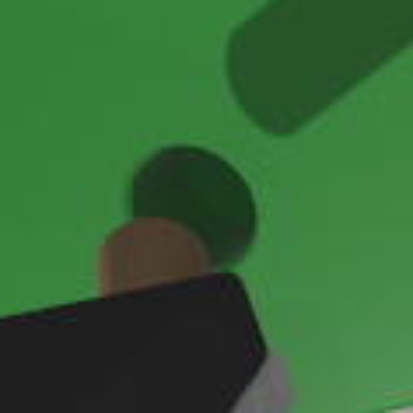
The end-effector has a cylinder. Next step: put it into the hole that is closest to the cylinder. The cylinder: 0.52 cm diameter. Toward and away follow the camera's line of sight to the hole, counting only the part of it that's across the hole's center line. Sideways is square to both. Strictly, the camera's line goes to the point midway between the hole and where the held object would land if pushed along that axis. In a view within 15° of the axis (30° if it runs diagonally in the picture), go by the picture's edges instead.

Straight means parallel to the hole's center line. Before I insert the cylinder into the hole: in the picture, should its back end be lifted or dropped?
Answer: Lifted
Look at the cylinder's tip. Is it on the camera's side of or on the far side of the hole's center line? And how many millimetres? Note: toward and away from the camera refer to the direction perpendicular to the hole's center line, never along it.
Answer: 1.9 mm to the camera's side
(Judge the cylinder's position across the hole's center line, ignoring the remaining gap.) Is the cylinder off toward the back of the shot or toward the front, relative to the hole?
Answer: Toward the front
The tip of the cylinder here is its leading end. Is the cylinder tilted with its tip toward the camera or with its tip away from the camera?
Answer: It's tilted 16.9° with its tip away from the camera.
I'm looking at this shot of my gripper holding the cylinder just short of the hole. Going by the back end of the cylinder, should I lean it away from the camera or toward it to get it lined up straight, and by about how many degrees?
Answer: Away from the camera, 16.9°
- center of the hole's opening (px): (191, 209)
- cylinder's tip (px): (152, 267)
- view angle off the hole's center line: 31.6°
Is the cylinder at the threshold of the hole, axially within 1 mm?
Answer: no
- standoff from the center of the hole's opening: 9.1 mm
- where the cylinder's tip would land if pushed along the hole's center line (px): (228, 202)
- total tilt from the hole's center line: 26.8°
